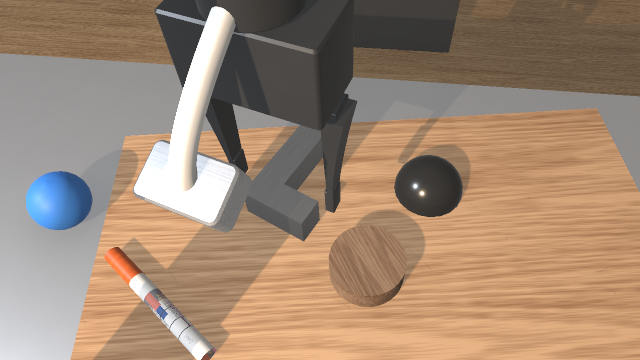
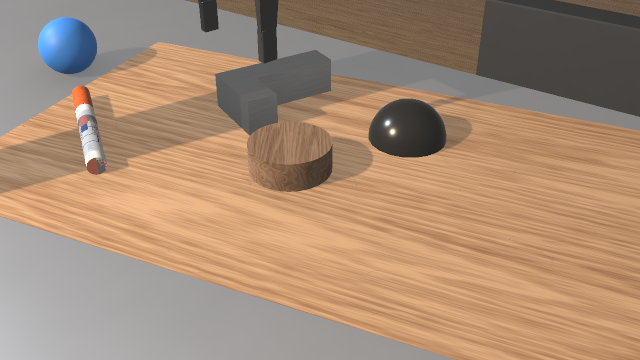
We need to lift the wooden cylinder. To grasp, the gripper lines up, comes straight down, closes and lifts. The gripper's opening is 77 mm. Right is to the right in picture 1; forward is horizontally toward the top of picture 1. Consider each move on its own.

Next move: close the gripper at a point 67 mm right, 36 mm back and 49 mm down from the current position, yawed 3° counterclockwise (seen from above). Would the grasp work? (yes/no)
no

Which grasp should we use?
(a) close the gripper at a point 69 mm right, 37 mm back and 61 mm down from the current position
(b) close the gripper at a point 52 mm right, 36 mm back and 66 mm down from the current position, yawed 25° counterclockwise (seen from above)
(a)

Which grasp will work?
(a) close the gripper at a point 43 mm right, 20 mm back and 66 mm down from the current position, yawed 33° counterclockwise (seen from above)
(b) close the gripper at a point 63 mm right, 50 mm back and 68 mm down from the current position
(b)
